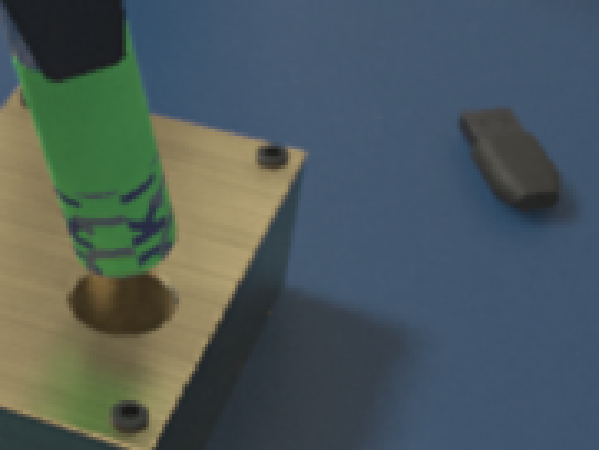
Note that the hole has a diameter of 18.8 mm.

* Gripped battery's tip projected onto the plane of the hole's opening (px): [121, 298]

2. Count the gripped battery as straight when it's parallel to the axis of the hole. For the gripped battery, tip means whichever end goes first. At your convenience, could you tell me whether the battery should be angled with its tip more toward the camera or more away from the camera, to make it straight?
Toward

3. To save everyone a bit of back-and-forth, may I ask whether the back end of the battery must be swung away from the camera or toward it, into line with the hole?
Away

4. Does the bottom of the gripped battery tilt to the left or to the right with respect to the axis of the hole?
Right

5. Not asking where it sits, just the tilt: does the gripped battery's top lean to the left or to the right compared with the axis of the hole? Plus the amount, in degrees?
Left, 14°
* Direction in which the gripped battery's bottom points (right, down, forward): [0.29, 0.63, 0.71]
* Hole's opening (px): [122, 298]
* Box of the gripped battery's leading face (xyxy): [74, 202, 178, 279]

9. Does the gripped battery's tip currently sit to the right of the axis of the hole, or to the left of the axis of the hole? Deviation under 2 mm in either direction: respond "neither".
neither
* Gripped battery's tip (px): [125, 240]
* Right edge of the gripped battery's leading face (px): [178, 234]
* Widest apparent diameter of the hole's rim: 104 px
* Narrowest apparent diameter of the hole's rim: 69 px
